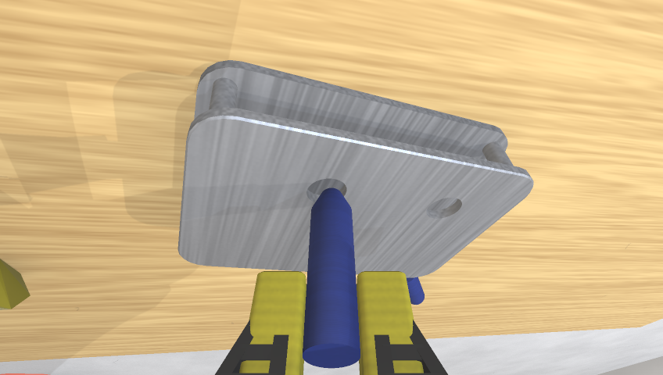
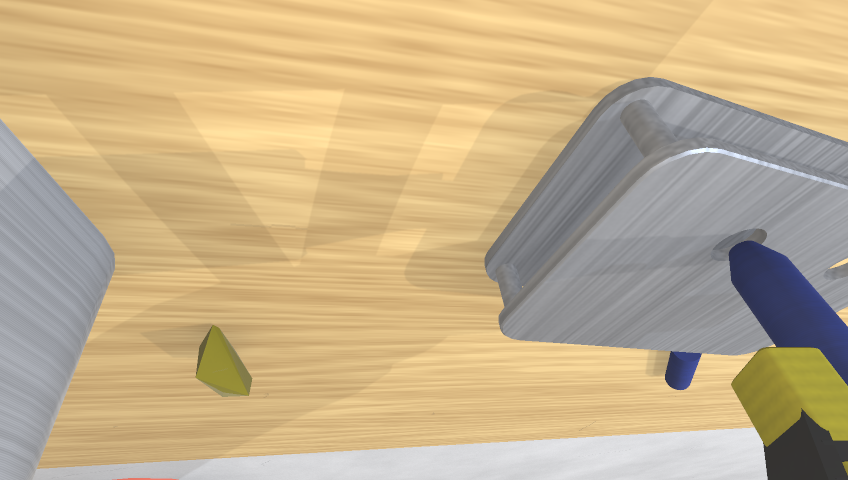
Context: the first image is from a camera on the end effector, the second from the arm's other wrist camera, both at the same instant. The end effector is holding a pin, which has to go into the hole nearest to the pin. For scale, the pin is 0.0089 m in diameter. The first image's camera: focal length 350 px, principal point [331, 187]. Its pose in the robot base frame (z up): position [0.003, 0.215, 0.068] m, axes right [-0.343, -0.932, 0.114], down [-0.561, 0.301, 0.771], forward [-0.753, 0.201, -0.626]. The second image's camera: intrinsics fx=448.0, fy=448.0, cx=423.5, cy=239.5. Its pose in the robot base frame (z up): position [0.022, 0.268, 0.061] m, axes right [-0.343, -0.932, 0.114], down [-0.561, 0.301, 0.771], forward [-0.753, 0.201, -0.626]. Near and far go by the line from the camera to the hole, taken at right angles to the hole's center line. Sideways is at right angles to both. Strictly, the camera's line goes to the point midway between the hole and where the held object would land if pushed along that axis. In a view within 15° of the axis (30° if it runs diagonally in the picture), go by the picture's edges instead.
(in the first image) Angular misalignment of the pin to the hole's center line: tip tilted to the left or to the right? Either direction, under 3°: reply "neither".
Right
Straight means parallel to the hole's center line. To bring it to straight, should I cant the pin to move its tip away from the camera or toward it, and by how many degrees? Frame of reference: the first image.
Tip toward the camera, 10°
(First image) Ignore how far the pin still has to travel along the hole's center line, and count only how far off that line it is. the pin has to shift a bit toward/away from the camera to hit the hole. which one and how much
toward, 0.9 mm
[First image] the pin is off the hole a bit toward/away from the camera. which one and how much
away, 0.9 mm
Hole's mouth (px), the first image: [326, 191]
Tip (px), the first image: [331, 195]
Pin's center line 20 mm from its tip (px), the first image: [331, 268]
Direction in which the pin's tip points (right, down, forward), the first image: [0.00, -0.67, 0.75]
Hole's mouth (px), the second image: [738, 245]
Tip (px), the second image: [743, 250]
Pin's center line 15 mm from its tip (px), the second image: [794, 316]
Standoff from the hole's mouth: 0.6 mm
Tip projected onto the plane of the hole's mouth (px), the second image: [741, 247]
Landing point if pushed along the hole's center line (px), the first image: [331, 193]
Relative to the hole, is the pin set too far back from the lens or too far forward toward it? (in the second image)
Too far back from the lens, 1.3 mm.
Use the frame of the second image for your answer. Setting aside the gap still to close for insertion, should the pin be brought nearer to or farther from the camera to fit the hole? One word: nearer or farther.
nearer
